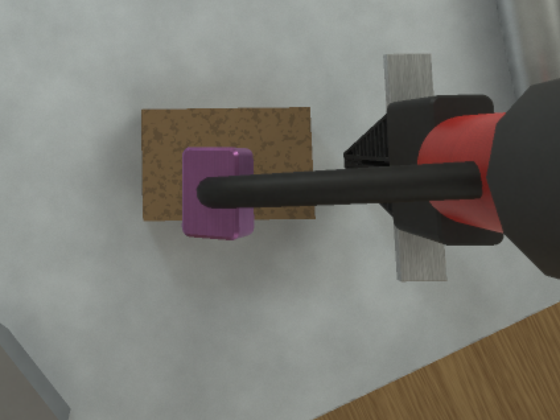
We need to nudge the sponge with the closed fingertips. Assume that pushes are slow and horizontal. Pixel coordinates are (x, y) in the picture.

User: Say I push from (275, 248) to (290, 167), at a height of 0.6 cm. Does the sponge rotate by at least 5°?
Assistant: Yes.
